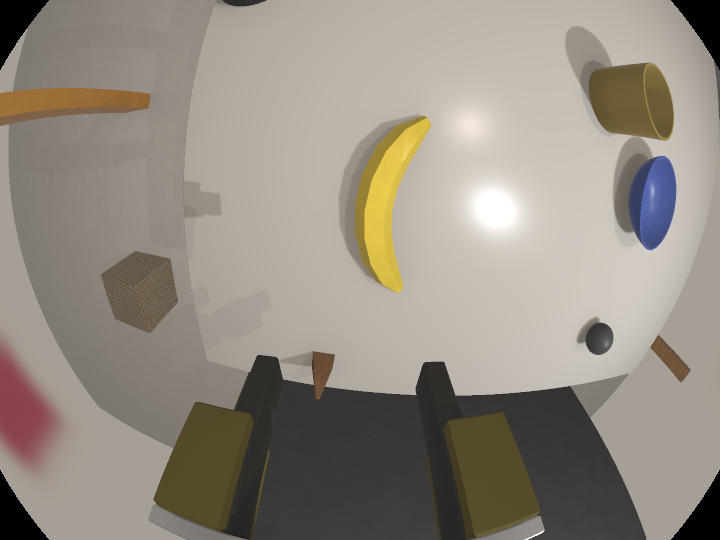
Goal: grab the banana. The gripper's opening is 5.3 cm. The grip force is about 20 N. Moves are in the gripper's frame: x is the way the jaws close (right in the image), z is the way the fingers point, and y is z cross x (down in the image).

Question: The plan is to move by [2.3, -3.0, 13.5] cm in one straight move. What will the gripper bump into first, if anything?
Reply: Nothing

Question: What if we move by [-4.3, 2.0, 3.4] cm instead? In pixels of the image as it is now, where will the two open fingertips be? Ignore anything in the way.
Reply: [229, 340] and [319, 349]

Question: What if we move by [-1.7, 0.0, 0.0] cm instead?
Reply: [241, 365] and [374, 376]
